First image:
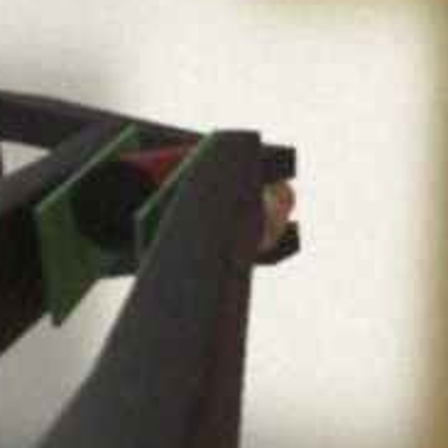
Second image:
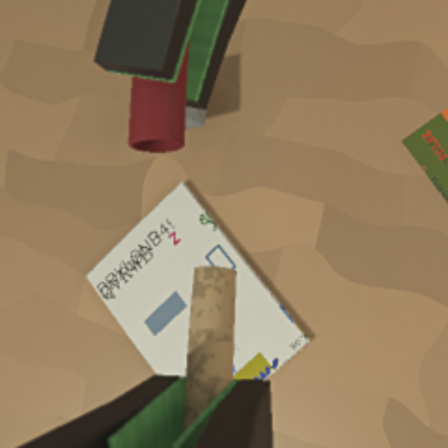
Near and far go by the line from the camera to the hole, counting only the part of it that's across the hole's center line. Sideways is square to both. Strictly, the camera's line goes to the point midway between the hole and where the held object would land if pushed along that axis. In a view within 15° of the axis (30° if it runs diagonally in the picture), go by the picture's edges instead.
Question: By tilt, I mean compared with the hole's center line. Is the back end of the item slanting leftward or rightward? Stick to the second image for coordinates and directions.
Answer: It slants leftward.

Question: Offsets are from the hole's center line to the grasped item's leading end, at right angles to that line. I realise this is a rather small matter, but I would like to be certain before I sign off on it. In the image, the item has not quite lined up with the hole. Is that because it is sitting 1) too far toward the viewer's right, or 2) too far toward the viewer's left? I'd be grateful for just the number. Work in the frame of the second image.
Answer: 1

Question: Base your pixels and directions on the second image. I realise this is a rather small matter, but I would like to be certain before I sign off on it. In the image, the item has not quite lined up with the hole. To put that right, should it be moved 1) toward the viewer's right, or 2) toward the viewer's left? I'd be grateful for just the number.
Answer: 2

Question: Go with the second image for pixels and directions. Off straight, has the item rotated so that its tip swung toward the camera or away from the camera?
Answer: Away from the camera

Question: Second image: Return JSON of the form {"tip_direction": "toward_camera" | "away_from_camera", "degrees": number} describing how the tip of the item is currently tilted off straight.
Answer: {"tip_direction": "away_from_camera", "degrees": 5}

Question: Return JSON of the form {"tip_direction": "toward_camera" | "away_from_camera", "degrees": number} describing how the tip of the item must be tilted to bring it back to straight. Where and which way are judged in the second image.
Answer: {"tip_direction": "toward_camera", "degrees": 5}
